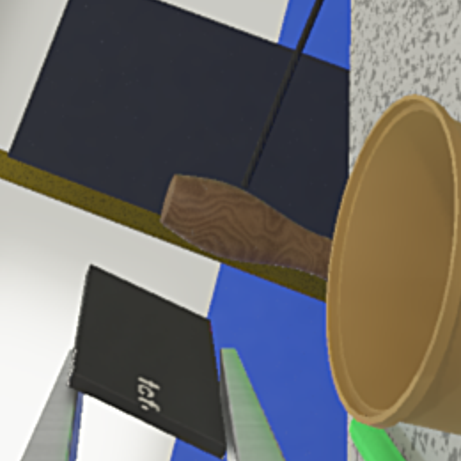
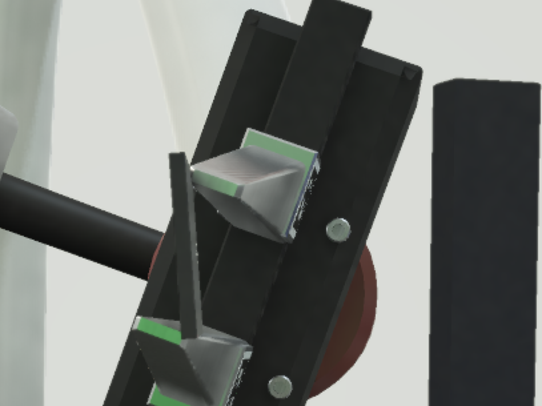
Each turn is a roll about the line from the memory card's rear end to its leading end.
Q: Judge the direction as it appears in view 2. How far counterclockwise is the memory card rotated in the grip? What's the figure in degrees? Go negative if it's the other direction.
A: +24
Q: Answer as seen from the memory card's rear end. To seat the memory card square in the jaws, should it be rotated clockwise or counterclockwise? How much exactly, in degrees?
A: 24° counterclockwise
